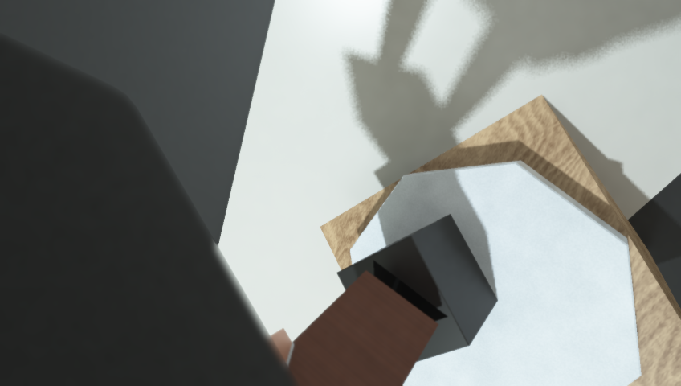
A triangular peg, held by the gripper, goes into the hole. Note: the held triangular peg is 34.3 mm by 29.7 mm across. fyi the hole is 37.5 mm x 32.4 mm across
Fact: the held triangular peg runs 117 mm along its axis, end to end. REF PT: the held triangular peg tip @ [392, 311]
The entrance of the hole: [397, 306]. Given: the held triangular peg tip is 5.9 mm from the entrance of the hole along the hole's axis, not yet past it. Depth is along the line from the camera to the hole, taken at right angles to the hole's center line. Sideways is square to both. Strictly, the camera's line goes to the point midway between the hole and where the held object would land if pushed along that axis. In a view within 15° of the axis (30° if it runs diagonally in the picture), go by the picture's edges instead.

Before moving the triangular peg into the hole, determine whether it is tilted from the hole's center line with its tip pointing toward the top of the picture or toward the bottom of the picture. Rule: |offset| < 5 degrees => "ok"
up
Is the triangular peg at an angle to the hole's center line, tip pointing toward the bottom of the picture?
no
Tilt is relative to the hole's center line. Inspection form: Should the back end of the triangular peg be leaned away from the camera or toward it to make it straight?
The back end should be leaned 7.3° toward the camera.
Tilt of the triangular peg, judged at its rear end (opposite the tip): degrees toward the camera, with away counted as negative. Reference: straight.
-7.3°
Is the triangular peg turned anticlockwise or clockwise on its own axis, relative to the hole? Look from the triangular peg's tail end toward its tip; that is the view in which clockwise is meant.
clockwise
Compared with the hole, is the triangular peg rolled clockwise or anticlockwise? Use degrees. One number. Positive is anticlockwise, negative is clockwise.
-2.1
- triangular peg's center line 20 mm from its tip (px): [369, 339]
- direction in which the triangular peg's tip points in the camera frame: [0.51, -0.30, 0.80]
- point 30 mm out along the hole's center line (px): [363, 335]
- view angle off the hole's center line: 32.5 degrees
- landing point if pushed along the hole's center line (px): [398, 305]
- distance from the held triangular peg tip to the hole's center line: 0 mm
